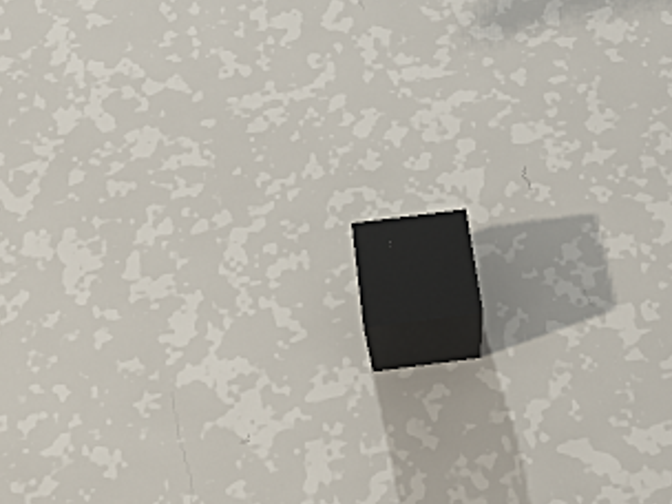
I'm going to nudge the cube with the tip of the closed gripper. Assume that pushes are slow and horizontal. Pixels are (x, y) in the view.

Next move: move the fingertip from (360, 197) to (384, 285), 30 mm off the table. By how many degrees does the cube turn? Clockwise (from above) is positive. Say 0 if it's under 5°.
-31
